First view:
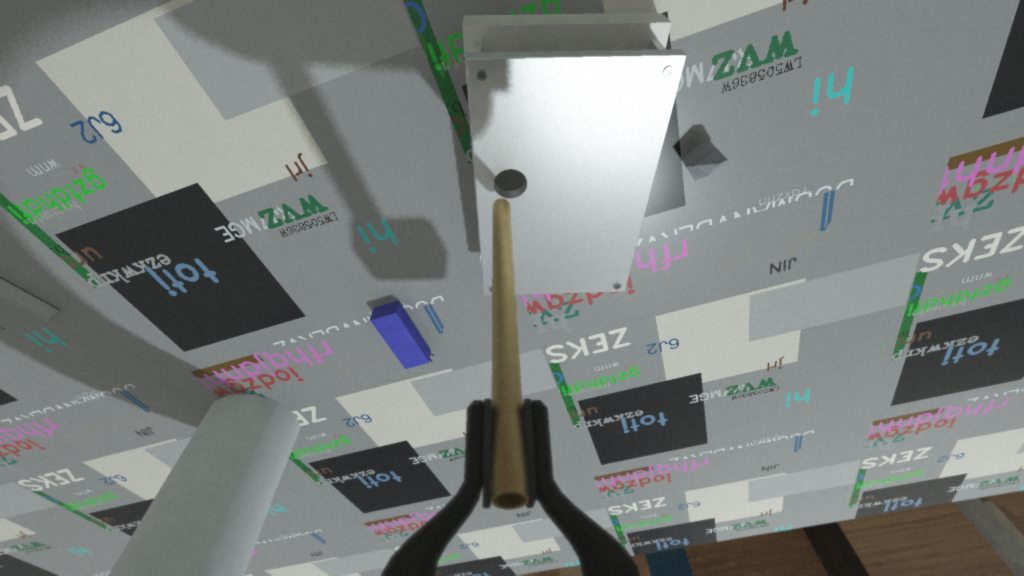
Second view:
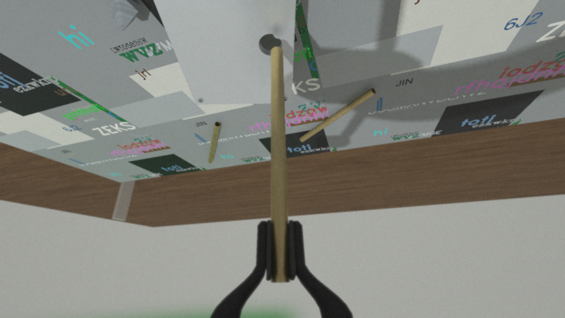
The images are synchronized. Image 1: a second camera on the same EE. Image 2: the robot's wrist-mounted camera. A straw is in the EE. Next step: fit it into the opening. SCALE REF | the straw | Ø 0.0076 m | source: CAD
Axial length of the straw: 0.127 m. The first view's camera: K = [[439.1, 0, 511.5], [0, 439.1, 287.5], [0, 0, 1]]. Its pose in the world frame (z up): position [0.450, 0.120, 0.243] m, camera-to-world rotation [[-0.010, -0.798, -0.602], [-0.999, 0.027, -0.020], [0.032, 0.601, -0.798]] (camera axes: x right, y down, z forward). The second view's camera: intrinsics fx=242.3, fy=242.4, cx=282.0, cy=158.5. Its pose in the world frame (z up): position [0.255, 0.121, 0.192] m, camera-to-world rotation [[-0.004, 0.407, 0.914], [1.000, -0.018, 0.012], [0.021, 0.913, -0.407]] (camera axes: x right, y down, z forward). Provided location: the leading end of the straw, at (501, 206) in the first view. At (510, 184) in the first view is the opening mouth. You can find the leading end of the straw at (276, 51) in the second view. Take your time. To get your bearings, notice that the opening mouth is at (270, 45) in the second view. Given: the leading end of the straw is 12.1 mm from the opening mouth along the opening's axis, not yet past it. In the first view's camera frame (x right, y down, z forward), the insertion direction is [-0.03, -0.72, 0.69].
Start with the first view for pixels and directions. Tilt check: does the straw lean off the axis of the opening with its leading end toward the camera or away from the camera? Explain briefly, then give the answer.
If it were straight, the straw would be seen about 35° from end-on
It's seen about 27° from end-on
Its back end leans 35 - 27 = 8° toward the camera, so its leading end points away from the camera
Answer: Away

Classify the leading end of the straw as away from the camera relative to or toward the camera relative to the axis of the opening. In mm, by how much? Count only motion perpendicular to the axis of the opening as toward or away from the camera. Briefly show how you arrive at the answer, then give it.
The first view: leading end at (501, 206), opening at (510, 184)
The second view: leading end at (276, 51), opening at (270, 45)
Let g be the gap along the axis, d the offset away from the first view's camera, and s the offset to the right in the first view
s ≈ -4.3 mm
In the first view it looks 9.0 mm out along the axis: 0.54 g + 0.84 d + 0.02 s = 9.0
In the second view it looks 3.6 mm out along the axis: 0.53 g - 0.85 d + 0.06 s = 3.6
Solving: g = 12.1 mm, d = 3.0 mm
Answer: Away, 3.0 mm

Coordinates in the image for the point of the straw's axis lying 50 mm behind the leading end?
(503, 275)

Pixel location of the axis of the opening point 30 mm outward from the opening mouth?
(512, 226)

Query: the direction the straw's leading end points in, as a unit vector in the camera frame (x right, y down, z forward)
[-0.03, -0.62, 0.79]

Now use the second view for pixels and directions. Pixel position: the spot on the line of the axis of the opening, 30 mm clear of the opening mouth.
(270, 74)

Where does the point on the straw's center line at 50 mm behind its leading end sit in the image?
(277, 119)

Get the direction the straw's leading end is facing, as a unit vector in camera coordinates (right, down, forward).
[-0.02, -0.91, 0.42]

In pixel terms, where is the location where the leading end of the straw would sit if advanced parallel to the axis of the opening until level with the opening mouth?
(276, 40)

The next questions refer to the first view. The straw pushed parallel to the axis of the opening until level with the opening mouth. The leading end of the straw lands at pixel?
(500, 190)
